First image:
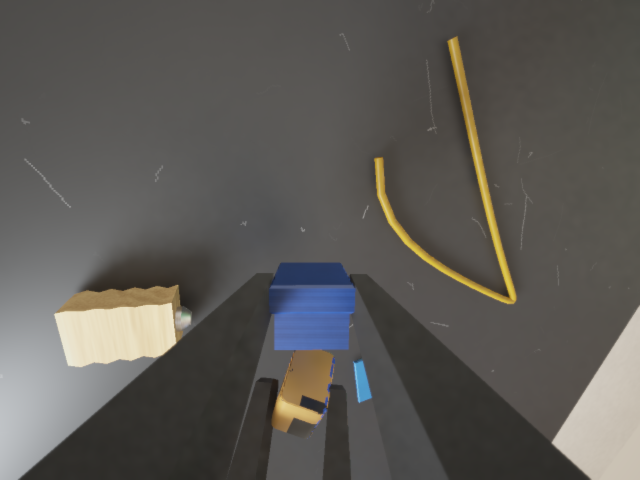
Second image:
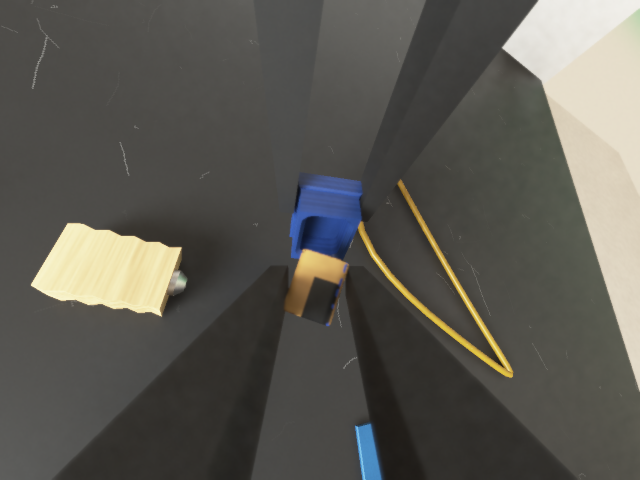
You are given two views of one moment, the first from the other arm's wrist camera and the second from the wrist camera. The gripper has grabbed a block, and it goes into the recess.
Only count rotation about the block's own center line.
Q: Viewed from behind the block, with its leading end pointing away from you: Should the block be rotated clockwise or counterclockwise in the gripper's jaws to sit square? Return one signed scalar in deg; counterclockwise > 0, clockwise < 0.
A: -4

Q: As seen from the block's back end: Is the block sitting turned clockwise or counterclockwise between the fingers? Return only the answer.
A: Counterclockwise

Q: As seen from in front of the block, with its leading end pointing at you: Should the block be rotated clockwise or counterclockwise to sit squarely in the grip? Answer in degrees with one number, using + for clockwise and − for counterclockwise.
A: -4
